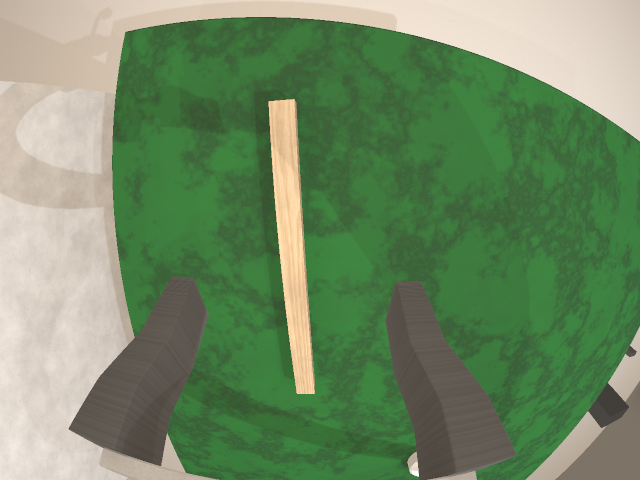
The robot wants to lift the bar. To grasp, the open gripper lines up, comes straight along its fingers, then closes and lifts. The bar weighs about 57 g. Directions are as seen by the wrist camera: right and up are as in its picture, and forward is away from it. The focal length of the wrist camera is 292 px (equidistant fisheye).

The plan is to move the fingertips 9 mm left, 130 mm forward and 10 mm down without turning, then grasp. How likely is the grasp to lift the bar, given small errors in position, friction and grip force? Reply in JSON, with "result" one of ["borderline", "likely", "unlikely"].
{"result": "borderline"}

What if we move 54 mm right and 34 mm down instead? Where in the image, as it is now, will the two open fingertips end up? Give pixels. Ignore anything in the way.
[345, 384] and [501, 368]

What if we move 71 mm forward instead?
[247, 275] and [362, 277]

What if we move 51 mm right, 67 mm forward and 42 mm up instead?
[331, 204] and [443, 208]
